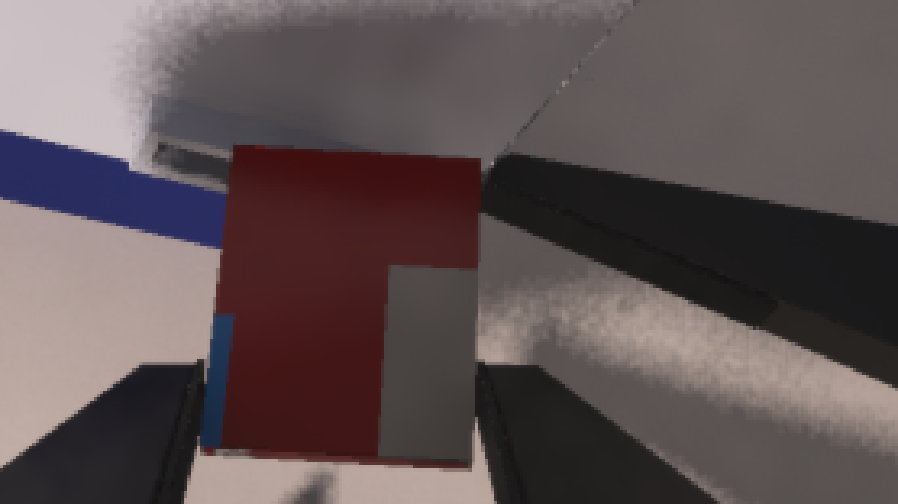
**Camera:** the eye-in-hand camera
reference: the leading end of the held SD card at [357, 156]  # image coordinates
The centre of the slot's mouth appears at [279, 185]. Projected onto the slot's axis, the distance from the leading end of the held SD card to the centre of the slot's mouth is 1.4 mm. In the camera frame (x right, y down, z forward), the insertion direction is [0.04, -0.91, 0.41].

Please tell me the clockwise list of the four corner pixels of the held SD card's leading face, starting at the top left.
[232, 143], [481, 157], [480, 169], [234, 155]
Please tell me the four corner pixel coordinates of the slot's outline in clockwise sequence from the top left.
[162, 145], [403, 205], [388, 222], [151, 165]
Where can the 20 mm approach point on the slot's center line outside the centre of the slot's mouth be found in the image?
[267, 361]
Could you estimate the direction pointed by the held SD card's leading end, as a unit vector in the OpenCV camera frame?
[0.06, -0.90, 0.43]
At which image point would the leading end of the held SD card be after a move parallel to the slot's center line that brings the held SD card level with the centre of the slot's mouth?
[357, 144]
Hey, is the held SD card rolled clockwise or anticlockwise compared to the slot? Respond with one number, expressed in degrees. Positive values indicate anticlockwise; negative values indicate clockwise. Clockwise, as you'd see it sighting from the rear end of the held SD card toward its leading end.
21
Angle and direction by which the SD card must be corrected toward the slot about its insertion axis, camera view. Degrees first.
21° clockwise
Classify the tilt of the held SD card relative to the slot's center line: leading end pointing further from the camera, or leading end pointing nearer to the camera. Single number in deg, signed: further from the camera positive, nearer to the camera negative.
1
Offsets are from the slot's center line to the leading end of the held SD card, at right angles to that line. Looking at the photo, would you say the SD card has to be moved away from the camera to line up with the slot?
Yes
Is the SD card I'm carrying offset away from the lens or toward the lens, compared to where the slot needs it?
It's offset toward the lens.
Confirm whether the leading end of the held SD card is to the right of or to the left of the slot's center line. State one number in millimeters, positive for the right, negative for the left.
7.5
